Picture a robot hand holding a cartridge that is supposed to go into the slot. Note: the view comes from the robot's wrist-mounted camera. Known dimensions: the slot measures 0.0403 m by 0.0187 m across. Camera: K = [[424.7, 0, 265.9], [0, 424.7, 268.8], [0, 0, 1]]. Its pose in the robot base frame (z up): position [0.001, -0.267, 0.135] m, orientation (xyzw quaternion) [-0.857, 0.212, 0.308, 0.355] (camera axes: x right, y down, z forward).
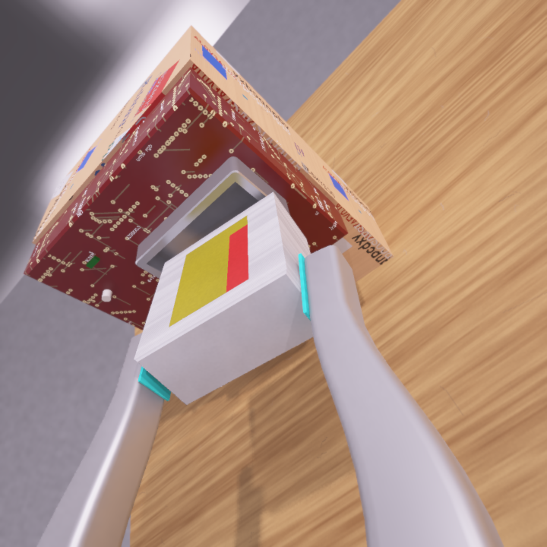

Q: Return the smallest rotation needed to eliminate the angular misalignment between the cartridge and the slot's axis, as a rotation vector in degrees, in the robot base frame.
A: [12, 0, -6]
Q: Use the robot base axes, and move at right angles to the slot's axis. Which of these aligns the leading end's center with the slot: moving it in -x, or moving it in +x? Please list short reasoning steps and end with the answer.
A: Move right ≈ -6.9 mm, along [0.72, -0.02, -0.69]
Move away from the camera ≈ -0.1 mm, along [-0.69, 0.02, -0.72]
x: -6.9 × 0.72 + -0.1 × -0.69 = -4.9 mm
So: -x
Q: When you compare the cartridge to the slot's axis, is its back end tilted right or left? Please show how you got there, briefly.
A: Leading end at (235, 249)
30 mm back along its center line: (233, 308)
If it were straight, that would be at (242, 327)
The difference has a component of 8.9 px left
At about 4.08 px/mm, that's 8.9 / 4.08 = 2.2 mm
Its back end leans asin(2.2 / 30) = 4° that way, so its leading end points right
So: Left
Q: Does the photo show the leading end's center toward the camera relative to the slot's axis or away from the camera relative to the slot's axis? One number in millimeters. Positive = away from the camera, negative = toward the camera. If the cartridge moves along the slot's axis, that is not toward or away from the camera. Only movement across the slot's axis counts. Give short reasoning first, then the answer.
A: Leading end at (235, 249), slot at (211, 241)
Gap along the axis ≈ 4.6 mm
Pushed straight in, it lands at (234, 240)
Its miss has a component of 0.2 px away from the camera
Scale that way ≈ 2.52 px/mm
Offset = 0.2 / 2.52 = 0.1 mm
So: 0.1
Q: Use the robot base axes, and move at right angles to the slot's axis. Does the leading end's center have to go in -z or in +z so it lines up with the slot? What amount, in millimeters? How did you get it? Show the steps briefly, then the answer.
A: Move right ≈ -6.9 mm, along [0.72, -0.02, -0.69]
Move away from the camera ≈ -0.1 mm, along [-0.69, 0.02, -0.72]
z: -6.9 × -0.69 + -0.1 × -0.72 = 4.8 mm
So: +z, 4.8 mm
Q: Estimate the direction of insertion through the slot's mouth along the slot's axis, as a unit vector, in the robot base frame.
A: [0.03, 1.00, 0.00]
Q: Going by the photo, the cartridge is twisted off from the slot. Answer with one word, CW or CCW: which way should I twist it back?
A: CCW
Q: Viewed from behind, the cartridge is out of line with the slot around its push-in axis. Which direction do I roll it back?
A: Counterclockwise
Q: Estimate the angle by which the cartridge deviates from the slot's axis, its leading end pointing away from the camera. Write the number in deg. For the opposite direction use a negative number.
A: 12
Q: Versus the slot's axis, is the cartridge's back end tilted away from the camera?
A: No
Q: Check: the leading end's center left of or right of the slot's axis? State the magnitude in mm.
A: Right, 6.9 mm
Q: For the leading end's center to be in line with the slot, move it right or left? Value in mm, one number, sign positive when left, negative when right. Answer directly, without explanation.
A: 6.9
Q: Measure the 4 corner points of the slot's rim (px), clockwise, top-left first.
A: (146, 263), (235, 181), (279, 218), (192, 290)
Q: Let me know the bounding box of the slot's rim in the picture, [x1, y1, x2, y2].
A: [146, 181, 279, 290]
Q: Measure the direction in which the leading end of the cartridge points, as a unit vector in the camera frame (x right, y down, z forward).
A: [-0.05, -0.51, 0.86]
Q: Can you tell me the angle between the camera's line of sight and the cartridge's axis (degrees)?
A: 28°
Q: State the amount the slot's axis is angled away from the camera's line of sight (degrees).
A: 39°
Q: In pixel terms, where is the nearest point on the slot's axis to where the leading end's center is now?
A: (211, 251)
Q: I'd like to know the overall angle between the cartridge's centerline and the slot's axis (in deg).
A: 13°
